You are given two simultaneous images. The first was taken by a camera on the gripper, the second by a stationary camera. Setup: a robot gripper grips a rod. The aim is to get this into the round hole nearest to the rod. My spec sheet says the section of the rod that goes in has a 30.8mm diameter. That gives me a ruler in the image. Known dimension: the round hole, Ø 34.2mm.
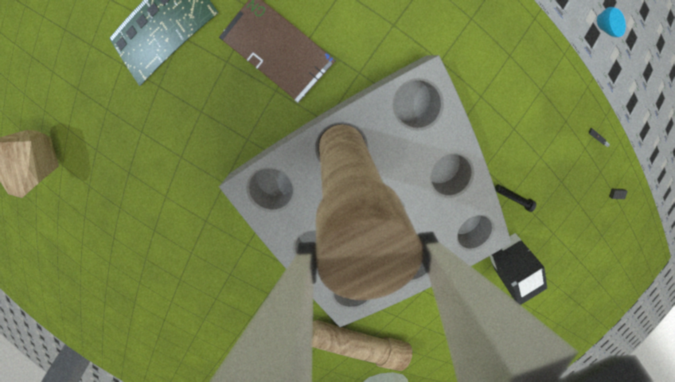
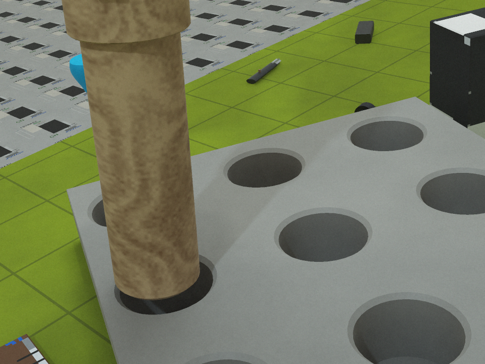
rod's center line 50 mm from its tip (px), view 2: (143, 152)
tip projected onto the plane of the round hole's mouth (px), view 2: (158, 281)
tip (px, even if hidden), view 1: (341, 145)
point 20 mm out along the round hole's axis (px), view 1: (342, 157)
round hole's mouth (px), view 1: (341, 148)
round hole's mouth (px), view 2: (165, 281)

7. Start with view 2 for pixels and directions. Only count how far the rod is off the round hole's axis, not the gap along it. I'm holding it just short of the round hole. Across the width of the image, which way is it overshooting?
To the left.

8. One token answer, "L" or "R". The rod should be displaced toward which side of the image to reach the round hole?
R

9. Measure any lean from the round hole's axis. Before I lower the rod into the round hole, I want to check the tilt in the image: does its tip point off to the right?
No
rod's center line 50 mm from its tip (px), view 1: (349, 175)
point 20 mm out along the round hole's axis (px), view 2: (155, 234)
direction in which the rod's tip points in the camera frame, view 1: [-0.07, -0.47, 0.88]
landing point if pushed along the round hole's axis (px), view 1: (341, 144)

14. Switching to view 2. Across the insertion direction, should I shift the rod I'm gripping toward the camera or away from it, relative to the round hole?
I should shift it toward the camera.

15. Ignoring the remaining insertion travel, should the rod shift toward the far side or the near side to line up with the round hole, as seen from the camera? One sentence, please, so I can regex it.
It should shift toward the near side.
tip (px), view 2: (157, 278)
